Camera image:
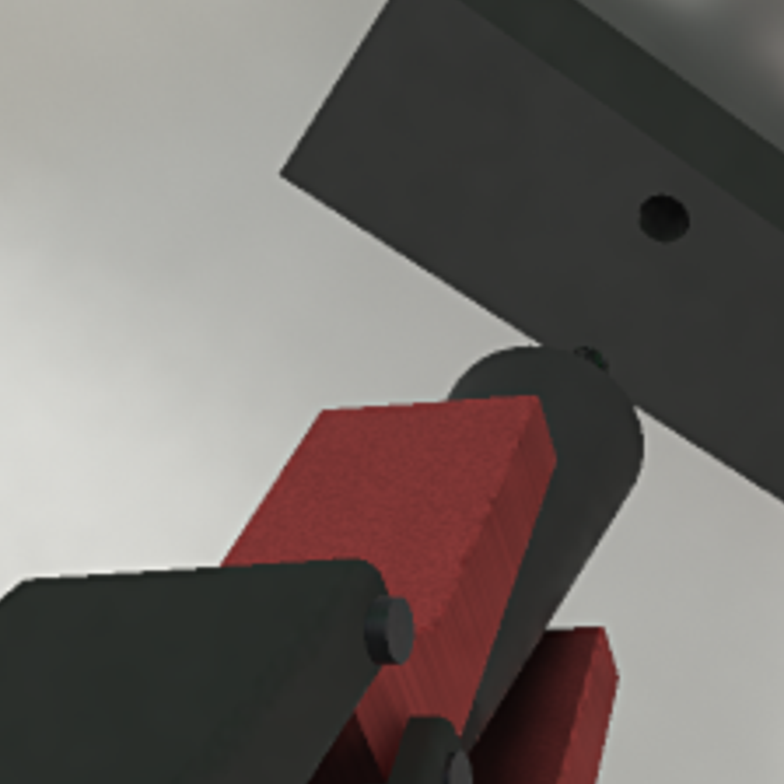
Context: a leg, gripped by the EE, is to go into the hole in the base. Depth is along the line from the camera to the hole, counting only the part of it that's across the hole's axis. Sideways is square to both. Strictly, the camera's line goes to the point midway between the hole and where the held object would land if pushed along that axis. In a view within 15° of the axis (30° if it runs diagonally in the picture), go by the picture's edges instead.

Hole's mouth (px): [663, 218]
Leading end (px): [587, 366]
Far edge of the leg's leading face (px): [580, 384]
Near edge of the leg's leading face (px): [595, 348]
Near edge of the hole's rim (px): [672, 197]
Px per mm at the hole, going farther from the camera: 6.2
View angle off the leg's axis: 26°
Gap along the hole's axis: 29.1 mm
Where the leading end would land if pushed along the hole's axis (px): [628, 272]
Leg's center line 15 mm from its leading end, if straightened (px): [562, 424]
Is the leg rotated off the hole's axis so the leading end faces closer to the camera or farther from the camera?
Farther
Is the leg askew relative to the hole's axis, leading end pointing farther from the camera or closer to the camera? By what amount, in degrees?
Farther, 6°
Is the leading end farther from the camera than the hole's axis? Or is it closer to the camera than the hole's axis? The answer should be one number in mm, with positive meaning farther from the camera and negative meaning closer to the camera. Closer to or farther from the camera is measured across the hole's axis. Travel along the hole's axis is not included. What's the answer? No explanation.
10.5
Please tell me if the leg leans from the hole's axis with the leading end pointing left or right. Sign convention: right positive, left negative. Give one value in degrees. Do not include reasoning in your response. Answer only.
3
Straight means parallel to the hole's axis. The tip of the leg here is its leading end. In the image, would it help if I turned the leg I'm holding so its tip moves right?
No
